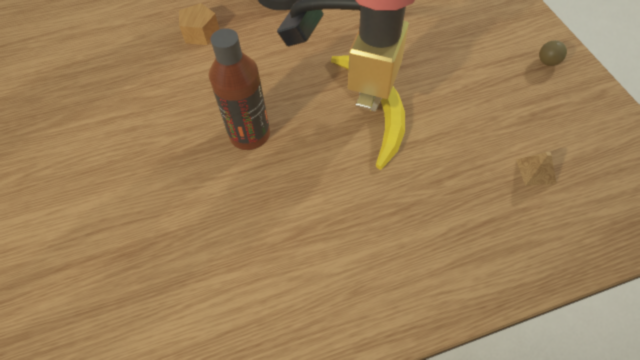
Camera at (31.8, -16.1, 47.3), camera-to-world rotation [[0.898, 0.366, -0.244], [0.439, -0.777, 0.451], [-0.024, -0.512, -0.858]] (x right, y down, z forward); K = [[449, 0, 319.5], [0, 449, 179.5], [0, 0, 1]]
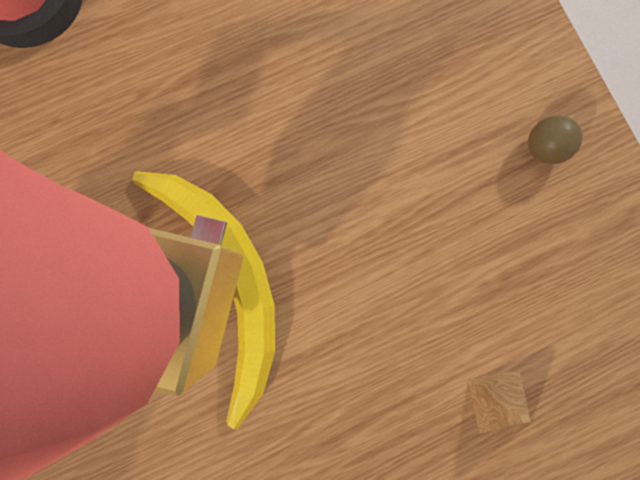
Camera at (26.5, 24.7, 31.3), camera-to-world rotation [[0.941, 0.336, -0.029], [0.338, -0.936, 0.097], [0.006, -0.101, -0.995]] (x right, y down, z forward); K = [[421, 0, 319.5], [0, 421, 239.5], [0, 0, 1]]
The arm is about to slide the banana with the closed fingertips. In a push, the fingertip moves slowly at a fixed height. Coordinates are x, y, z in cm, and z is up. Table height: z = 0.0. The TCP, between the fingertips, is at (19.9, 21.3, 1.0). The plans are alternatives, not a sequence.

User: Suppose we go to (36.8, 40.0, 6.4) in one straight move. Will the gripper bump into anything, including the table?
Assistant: Yes.

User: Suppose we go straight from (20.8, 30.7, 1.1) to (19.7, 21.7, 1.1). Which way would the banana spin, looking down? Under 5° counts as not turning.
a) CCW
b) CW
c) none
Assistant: a

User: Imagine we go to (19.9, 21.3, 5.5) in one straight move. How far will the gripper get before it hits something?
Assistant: All the way

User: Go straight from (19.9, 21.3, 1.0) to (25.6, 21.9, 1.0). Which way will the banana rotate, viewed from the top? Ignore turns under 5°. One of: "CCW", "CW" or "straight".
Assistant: CCW

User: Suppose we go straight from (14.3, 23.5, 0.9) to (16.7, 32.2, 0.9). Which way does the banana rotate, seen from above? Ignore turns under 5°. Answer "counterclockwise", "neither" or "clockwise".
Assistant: clockwise

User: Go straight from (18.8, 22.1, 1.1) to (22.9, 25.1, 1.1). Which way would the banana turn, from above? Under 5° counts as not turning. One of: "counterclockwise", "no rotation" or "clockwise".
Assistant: clockwise

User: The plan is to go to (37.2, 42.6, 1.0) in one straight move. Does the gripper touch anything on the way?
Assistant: Yes
